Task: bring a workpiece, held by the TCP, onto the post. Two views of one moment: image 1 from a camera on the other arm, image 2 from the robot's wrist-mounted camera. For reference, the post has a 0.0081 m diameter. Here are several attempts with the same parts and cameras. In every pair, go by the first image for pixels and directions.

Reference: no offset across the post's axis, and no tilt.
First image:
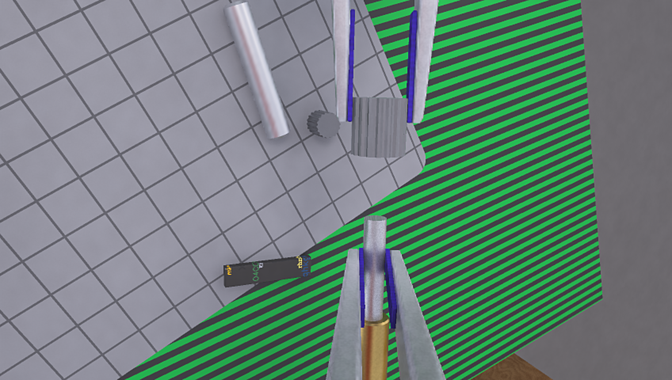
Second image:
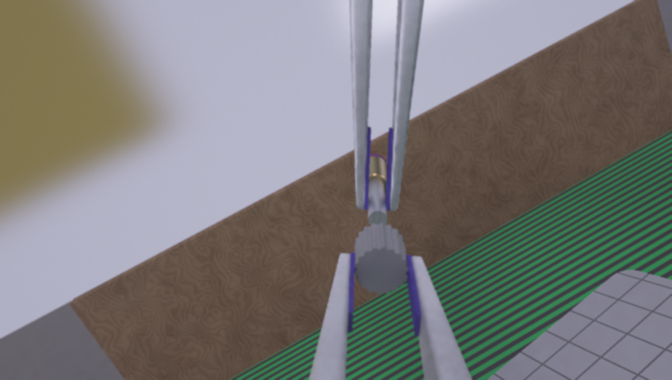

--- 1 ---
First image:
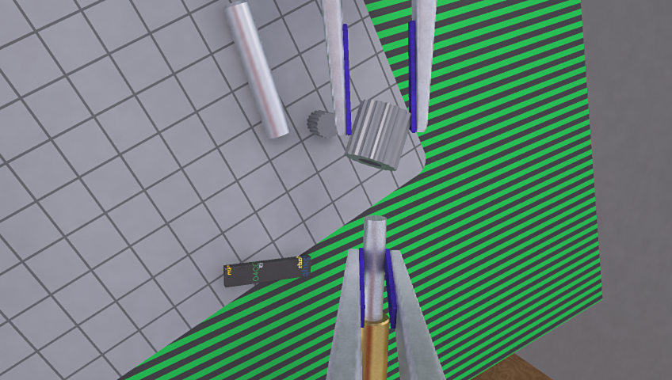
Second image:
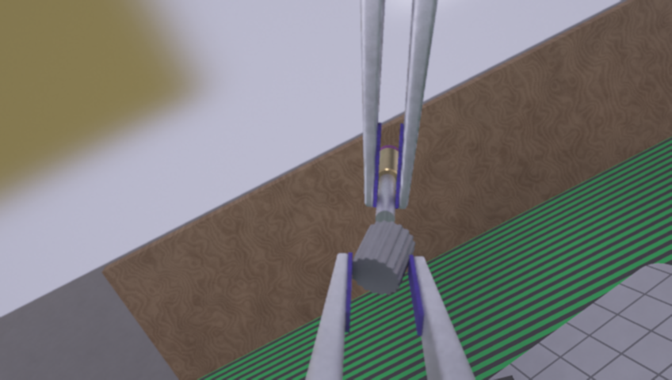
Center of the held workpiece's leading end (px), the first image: (370, 162)
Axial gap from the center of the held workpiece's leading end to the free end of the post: 20 mm

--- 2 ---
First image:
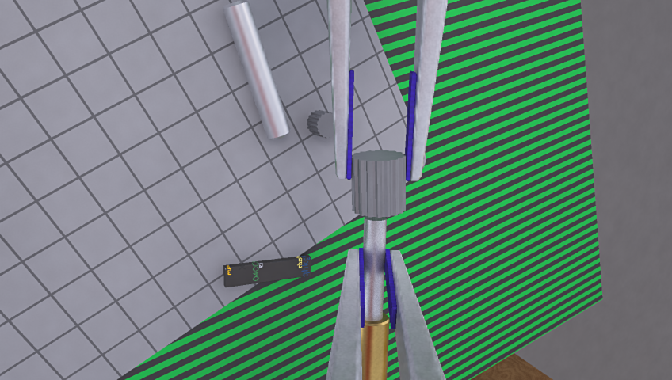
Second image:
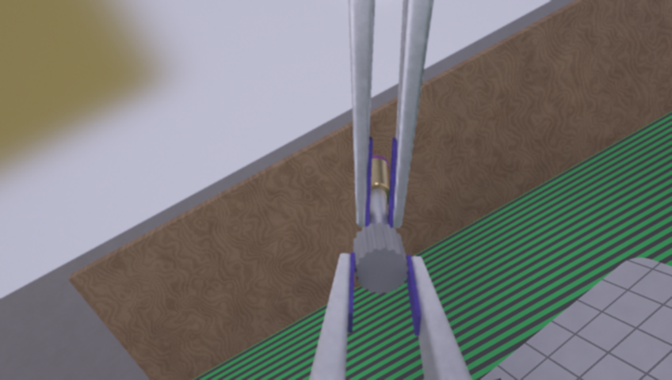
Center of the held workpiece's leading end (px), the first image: (378, 209)
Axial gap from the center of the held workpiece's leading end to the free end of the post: 4 mm

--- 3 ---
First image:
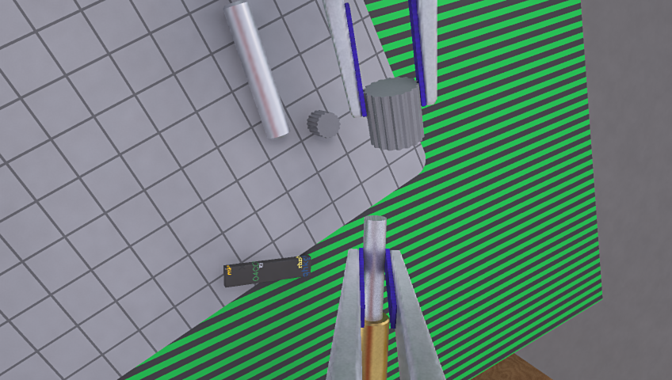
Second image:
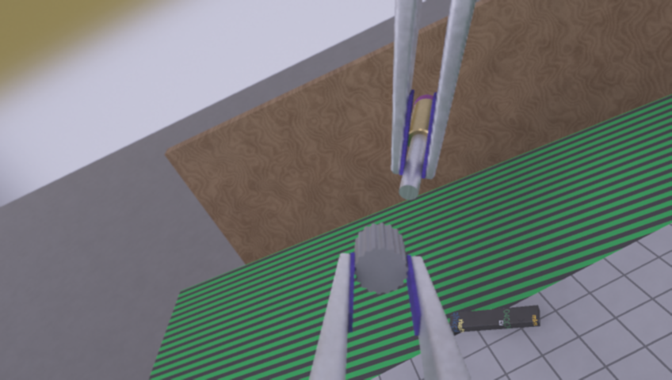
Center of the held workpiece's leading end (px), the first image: (397, 138)
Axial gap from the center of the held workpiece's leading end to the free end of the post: 28 mm

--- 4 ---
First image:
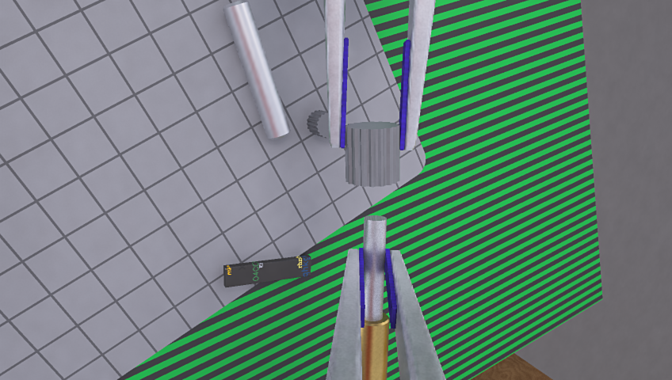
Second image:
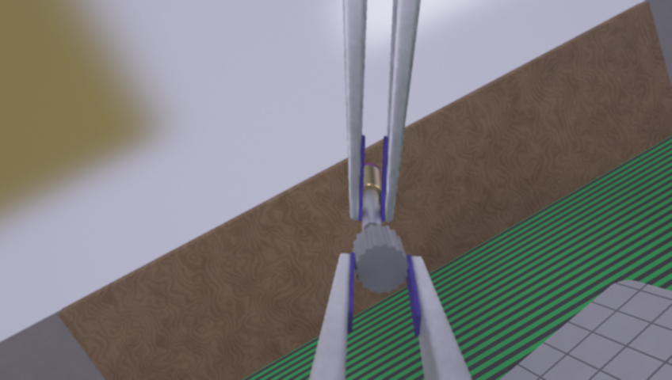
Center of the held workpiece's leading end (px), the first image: (372, 180)
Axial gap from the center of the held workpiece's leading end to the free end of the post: 14 mm

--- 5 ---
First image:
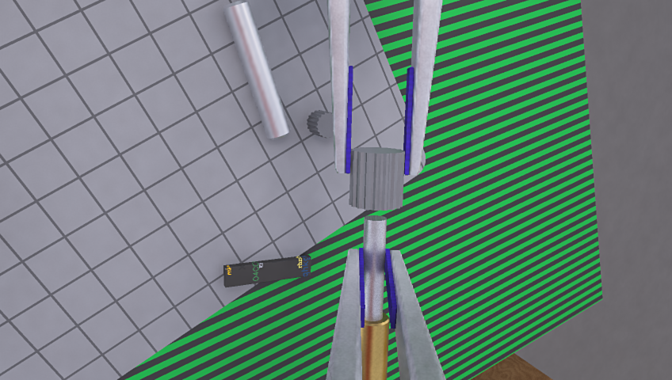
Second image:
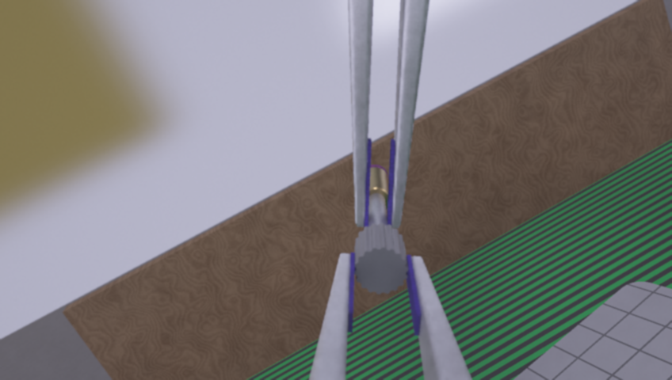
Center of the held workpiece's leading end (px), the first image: (375, 204)
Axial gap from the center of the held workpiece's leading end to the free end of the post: 5 mm
